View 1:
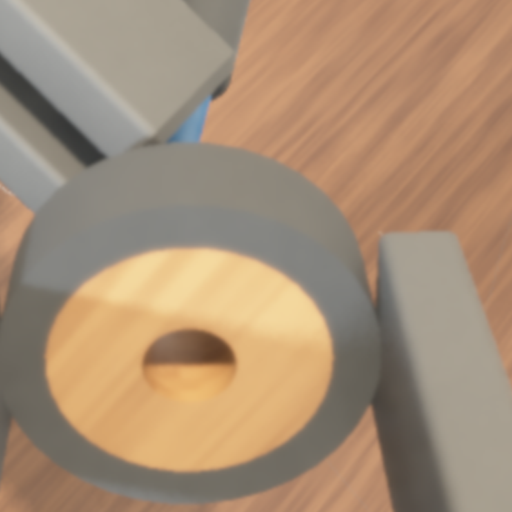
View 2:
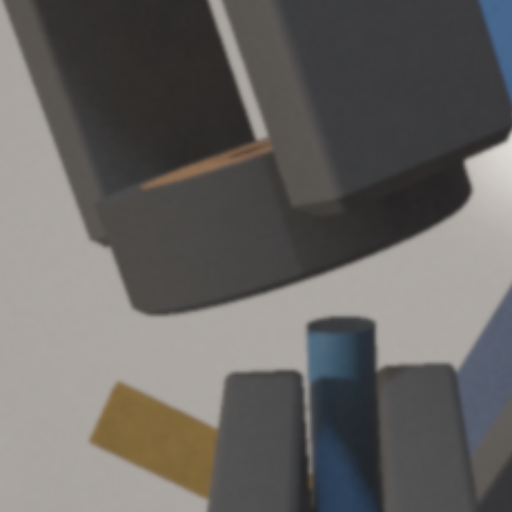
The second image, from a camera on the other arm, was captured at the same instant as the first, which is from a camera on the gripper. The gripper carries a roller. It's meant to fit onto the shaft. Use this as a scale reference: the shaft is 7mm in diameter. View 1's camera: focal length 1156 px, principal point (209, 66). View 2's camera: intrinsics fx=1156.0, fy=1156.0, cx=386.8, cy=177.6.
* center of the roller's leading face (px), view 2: (305, 250)
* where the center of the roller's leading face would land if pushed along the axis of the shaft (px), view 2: (308, 312)
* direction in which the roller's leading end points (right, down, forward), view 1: [-0.02, -0.45, 0.89]
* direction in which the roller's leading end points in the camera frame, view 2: [0.31, 0.94, 0.11]
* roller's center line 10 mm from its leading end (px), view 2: (274, 159)
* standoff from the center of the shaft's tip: 6.5 mm
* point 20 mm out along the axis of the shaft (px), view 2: (334, 123)
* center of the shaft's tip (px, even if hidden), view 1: (142, 234)
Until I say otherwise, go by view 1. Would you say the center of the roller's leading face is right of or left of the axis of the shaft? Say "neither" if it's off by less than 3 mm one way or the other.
right
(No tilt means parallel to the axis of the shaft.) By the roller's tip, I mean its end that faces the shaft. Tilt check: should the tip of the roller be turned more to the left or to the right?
right
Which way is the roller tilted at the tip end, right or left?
Left
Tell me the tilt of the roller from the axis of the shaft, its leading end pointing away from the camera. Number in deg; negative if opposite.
15
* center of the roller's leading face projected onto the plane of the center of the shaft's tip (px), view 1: (199, 243)
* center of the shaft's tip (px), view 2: (340, 324)
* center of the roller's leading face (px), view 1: (189, 289)
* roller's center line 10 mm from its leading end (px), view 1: (189, 354)
